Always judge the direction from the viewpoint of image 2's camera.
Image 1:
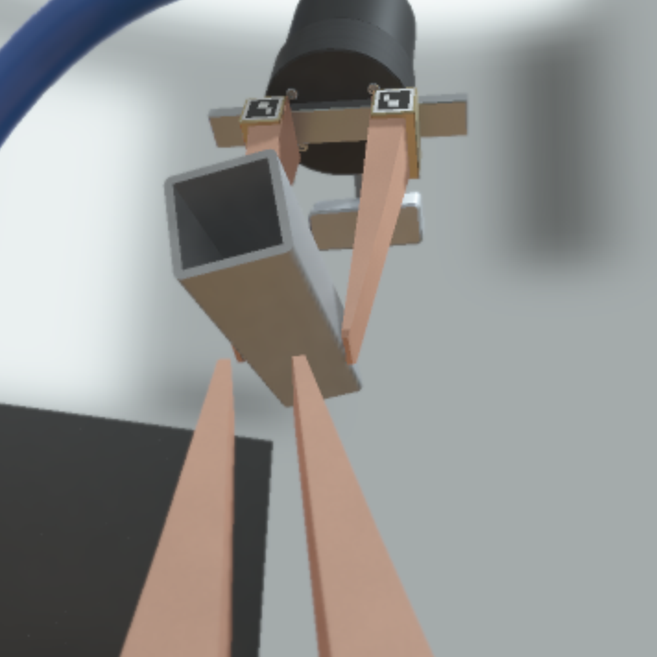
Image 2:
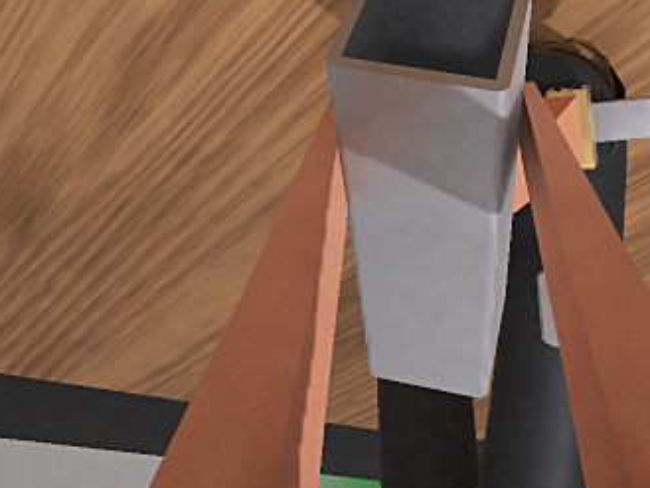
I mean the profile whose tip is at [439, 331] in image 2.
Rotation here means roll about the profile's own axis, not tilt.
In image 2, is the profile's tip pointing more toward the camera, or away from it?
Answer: Away

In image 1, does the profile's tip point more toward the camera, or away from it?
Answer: Toward

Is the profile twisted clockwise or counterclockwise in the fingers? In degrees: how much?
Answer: Clockwise, 14.6 degrees
